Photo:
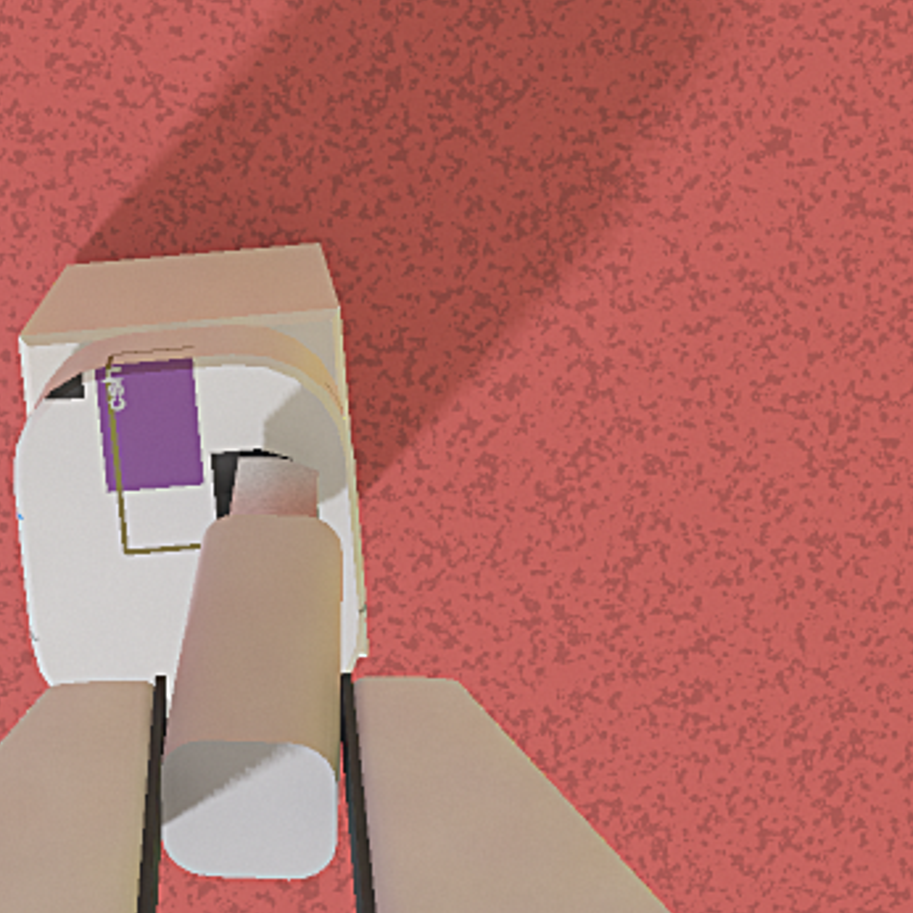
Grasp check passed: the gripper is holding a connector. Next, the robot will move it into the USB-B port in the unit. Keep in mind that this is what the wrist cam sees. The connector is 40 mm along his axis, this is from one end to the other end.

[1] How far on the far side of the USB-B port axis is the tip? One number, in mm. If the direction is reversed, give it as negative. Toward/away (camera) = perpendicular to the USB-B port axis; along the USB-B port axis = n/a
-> -0.3
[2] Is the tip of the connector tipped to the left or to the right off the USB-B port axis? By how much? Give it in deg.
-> Right, 4.8°
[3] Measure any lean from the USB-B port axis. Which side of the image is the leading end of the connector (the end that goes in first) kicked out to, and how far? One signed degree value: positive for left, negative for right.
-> -4.8°
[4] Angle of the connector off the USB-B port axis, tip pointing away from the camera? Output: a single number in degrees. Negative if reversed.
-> -10.1
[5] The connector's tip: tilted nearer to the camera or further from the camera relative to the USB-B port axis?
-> Nearer
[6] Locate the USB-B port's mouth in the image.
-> (255, 492)
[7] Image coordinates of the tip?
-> (279, 496)
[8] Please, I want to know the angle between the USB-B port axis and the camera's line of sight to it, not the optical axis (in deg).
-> 19.8°
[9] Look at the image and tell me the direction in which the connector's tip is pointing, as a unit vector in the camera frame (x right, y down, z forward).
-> [0.07, -0.29, 0.95]
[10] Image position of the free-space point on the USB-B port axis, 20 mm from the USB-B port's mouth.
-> (256, 580)
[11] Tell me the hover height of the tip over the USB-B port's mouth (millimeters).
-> 2.0 mm
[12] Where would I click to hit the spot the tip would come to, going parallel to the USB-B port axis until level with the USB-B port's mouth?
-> (278, 488)
